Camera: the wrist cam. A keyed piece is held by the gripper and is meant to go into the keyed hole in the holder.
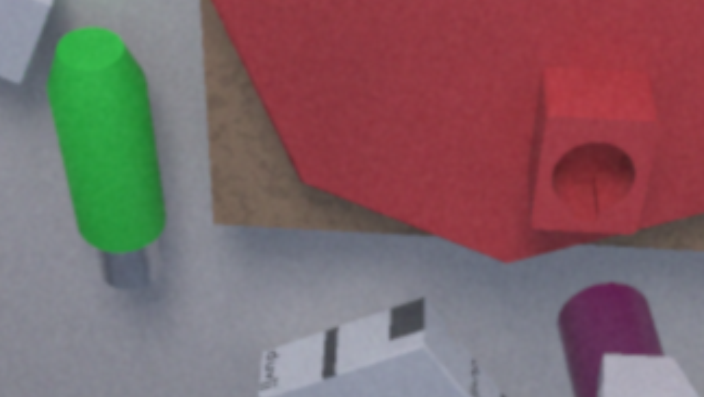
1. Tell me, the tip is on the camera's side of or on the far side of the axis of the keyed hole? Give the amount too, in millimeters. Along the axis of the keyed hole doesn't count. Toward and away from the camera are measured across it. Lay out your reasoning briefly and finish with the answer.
Tip at [603, 318], keyed hole at [593, 177]
Gap along the axis ≈ 38.0 mm
Pushed straight in, it lands at [581, 142]
Its miss has a component of 35.8 px towards the camera
Scale that way ≈ 5.7 px/mm
Offset = 35.8 / 5.7 = 6.3 mm
Final answer: camera's side, 6.3 mm
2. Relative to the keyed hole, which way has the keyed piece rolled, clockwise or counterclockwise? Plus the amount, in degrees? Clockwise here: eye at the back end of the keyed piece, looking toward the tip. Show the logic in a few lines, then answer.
Across its tip, its midline runs from [557, 318] to [648, 317]
Matched to the keyed hole, that would run from [557, 318] to [648, 317]
So it's rolled about 0°
Final answer: 0°
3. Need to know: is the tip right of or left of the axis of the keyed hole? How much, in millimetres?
left, 1.1 mm
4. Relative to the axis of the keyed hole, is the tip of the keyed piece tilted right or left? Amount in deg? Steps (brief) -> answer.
Tip at [603, 318]
10 mm back along its center line: [618, 374]
If it were straight, that would be at [610, 373]
The difference has a component of 8.2 px right
At about 8.44 px/mm, that's 8.2 / 8.44 = 1.0 mm
Its back end leans asin(1.0 / 10) = 6° that way, so its tip points left
Final answer: left, 6°
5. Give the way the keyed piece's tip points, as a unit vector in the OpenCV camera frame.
[-0.09, -0.74, 0.67]
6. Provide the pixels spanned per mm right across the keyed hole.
6.9
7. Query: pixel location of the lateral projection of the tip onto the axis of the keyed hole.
[616, 353]
